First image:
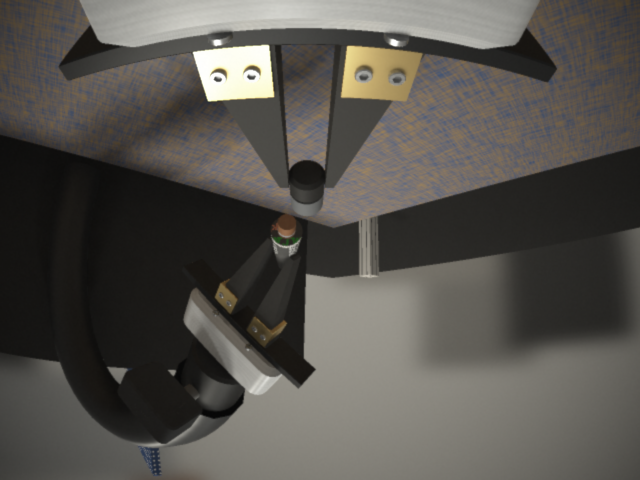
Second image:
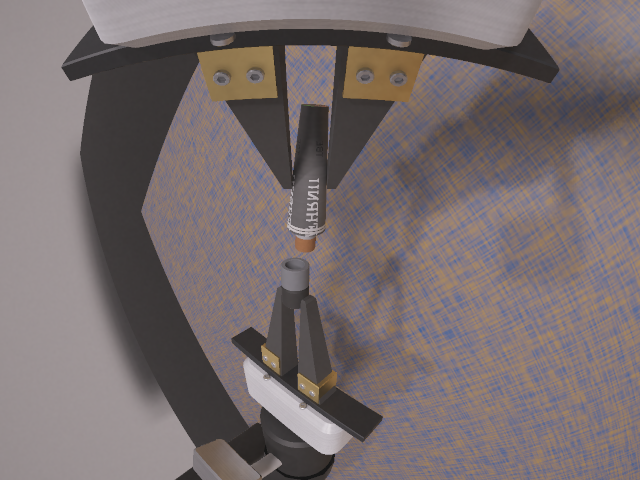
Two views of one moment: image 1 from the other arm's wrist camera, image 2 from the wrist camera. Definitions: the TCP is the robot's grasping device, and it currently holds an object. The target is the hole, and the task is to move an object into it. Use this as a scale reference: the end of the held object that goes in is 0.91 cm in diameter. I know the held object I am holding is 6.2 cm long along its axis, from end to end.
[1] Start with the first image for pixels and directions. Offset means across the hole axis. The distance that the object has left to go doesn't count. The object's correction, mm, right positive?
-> 10.0 mm
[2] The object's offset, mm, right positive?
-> -10.0 mm
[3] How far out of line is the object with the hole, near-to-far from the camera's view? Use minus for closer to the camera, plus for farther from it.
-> -2.5 mm
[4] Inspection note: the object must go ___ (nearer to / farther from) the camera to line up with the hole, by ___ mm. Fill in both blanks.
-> Farther from, 2.5 mm
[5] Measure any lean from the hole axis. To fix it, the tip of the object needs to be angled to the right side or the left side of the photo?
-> It needs to be angled to the left side.
